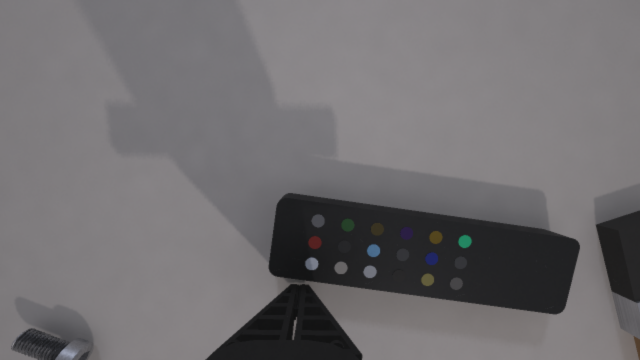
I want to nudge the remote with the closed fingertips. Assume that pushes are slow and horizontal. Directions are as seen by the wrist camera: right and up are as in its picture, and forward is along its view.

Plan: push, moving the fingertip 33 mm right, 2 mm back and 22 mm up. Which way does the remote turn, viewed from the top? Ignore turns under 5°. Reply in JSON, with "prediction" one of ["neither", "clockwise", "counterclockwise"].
{"prediction": "clockwise"}

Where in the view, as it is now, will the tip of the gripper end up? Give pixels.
(354, 253)

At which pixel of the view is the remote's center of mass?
(418, 251)

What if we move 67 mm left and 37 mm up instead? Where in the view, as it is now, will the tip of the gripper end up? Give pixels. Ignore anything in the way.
(188, 228)

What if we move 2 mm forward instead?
(299, 288)
